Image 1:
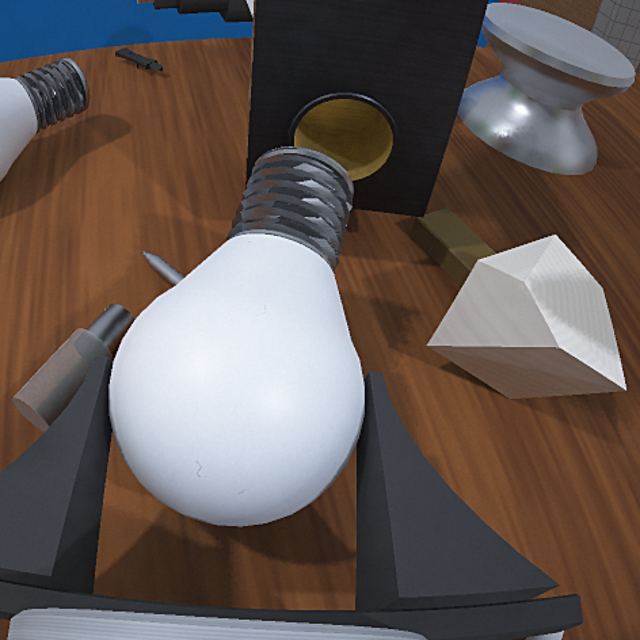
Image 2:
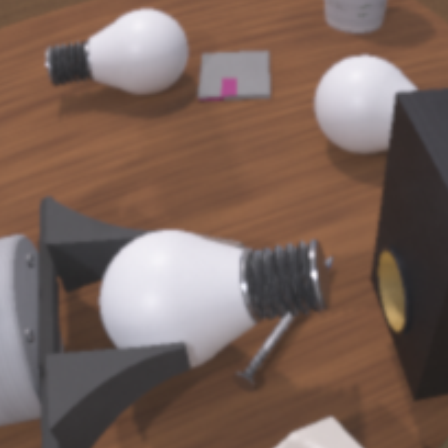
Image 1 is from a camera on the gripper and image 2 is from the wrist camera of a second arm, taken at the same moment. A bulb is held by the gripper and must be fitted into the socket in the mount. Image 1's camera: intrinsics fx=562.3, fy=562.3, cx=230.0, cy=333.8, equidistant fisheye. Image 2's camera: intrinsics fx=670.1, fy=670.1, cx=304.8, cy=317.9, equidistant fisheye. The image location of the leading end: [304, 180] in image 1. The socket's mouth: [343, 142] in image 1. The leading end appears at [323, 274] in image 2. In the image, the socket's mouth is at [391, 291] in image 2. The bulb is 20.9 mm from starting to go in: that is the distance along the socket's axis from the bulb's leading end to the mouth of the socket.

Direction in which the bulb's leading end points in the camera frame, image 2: [0.97, -0.15, -0.19]
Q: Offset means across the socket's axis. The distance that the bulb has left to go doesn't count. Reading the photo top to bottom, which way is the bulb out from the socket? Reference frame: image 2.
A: Toward the top
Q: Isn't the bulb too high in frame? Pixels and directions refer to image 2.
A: Yes
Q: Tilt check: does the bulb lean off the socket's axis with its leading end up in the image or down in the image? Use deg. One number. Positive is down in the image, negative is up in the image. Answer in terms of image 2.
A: 0
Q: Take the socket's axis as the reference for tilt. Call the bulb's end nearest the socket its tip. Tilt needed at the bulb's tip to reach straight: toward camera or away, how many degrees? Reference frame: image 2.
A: Away, 19°
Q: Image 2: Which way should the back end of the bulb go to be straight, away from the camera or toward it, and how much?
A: Toward the camera, 19 degrees.
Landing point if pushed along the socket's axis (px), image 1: [303, 135]
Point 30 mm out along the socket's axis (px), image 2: [304, 305]
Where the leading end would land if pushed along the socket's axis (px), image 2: [382, 265]
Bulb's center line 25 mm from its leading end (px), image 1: [278, 265]
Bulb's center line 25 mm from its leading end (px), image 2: [253, 286]
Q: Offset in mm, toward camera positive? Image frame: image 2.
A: -6.4 mm
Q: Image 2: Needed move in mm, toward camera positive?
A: 6.4 mm
